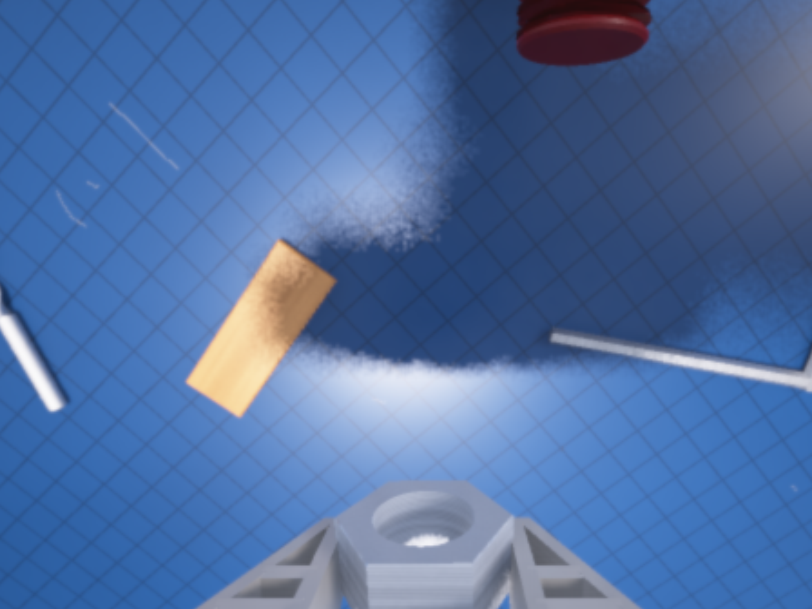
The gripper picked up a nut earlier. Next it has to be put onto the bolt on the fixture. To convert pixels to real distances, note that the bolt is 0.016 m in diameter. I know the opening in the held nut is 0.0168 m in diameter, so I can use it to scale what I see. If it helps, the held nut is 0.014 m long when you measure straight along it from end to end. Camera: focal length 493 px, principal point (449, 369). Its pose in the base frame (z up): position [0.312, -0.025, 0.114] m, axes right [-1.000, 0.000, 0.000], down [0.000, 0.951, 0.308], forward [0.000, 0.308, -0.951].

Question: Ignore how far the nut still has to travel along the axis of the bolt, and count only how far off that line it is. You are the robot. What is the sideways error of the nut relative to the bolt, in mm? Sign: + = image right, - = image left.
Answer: -20.0 mm
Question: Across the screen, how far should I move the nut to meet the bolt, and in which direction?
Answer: 20.0 mm to the right
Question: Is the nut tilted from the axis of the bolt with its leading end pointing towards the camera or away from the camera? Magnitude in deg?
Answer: Away, 4°
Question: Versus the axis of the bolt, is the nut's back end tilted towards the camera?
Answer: Yes
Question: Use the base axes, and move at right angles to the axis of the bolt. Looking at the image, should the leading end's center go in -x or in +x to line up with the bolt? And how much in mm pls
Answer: -x, 20.0 mm
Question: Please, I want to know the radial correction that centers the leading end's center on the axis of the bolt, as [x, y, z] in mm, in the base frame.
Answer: [-20.0, 0.0, 1.1]
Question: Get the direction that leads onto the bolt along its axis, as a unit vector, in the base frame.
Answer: [0.00, -1.00, 0.00]
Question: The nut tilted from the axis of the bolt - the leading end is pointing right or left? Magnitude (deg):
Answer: Left, 1°
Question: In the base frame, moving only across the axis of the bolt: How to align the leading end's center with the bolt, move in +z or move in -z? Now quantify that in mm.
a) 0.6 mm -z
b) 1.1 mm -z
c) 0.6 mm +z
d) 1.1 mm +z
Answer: d
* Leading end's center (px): (424, 515)
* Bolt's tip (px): (580, 49)
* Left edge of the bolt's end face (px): (519, 50)
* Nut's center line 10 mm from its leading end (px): (425, 568)
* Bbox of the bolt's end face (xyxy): [519, 28, 644, 65]
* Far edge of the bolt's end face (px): (571, 65)
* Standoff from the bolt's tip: 66.3 mm
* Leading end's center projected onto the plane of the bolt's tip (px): (415, 52)
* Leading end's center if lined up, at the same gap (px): (546, 519)
